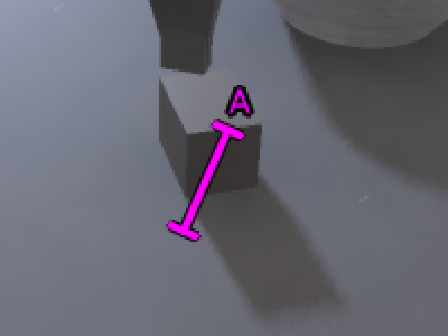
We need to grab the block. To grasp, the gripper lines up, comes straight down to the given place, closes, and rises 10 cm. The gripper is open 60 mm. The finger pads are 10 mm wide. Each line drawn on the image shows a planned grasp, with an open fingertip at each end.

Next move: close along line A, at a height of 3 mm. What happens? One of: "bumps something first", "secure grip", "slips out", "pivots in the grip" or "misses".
bumps something first
